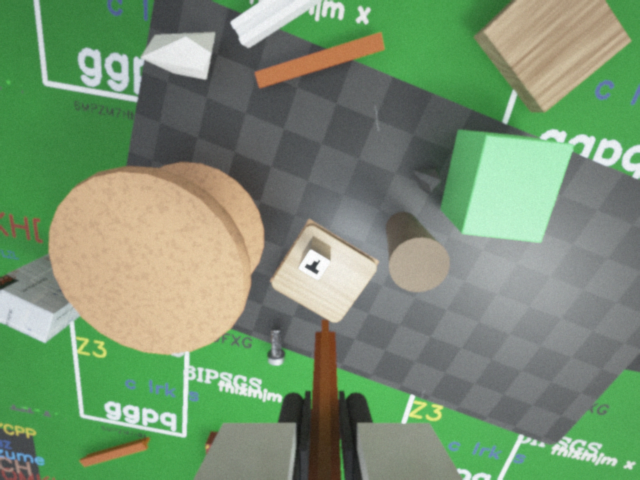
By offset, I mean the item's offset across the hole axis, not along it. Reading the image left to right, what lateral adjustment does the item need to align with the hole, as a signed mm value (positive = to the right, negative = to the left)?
-9 mm

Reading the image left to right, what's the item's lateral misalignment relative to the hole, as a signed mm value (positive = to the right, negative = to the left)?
+9 mm

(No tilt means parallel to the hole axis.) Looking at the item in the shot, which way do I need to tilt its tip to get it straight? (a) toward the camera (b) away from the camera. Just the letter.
b

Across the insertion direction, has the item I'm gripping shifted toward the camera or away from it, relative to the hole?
It has shifted away from the camera.

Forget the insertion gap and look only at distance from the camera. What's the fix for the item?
Move it toward the camera.

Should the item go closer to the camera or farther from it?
Closer

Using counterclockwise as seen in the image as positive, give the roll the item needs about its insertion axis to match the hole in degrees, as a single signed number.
-32

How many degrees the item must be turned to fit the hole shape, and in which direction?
32° clockwise

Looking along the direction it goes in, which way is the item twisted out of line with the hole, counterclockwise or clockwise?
It's twisted 32° counterclockwise out of line.
